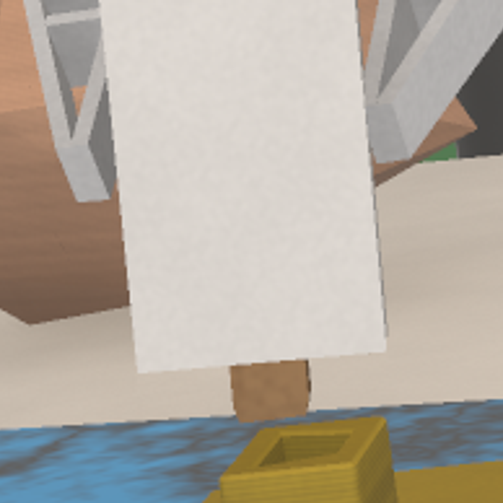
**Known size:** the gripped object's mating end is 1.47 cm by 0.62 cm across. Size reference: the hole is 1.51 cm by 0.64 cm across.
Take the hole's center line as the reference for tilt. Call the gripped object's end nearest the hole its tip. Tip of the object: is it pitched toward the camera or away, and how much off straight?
Toward, 5°

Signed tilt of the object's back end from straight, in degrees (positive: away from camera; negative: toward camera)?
+5°

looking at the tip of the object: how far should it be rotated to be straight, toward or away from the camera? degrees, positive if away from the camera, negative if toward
+5°

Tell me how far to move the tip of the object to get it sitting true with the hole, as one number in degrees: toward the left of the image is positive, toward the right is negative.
-3°

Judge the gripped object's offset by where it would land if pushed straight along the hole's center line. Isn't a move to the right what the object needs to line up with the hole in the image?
Yes

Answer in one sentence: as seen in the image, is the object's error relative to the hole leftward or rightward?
Its error is leftward.
